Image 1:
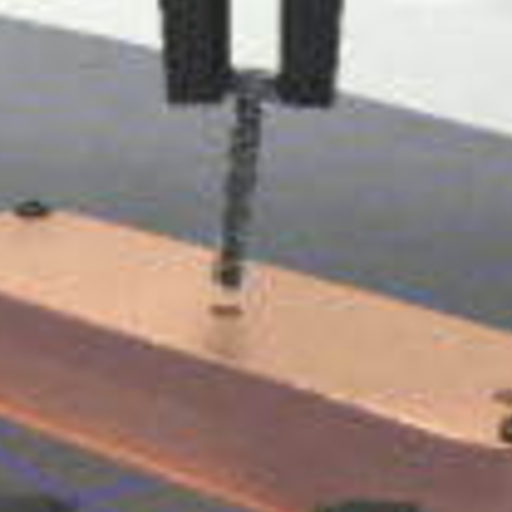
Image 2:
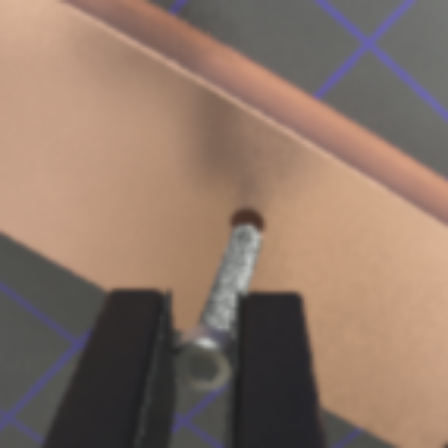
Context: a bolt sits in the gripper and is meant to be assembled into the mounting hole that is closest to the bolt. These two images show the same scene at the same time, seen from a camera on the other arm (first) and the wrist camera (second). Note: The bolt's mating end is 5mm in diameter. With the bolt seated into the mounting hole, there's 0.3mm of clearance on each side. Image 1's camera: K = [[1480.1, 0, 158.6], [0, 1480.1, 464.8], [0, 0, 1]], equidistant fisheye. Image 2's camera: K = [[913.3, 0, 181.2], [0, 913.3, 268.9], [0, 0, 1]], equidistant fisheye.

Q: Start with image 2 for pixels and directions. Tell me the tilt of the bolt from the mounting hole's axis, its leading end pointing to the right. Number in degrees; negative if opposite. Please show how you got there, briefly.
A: Leading end at (246, 239)
30 mm back along its center line: (208, 351)
If it were straight, that would be at (225, 351)
The difference has a component of 17.3 px to the left
At about 8.09 px/mm, that's 17.3 / 8.09 = 2.1 mm
Its rear end leans asin(2.1 / 30) = 4° that way, so its leading end points to the right
Final answer: 4

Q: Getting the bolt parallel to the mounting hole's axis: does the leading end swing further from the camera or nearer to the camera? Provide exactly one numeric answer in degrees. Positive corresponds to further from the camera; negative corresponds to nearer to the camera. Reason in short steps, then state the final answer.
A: If it were straight, the bolt would be seen about 28° from end-on
It's seen about 29° from end-on
Its rear end leans 29 - 28 = 1° further from the camera, so its leading end points nearer to the camera
Final answer: 1
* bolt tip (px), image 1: (225, 286)
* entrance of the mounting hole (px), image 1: (225, 310)
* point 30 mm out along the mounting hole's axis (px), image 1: (236, 118)
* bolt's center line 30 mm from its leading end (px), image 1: (251, 94)
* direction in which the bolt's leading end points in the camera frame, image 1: [-0.11, 0.89, 0.44]
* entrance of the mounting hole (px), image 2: (247, 224)
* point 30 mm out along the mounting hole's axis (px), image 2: (227, 331)
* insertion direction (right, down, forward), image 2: [0.15, -0.49, 0.86]
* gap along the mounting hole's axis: 3.7 mm
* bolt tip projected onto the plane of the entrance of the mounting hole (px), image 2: (248, 228)
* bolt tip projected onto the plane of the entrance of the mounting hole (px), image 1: (224, 309)

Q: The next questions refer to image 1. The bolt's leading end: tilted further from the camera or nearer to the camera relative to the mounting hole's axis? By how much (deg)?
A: 0°
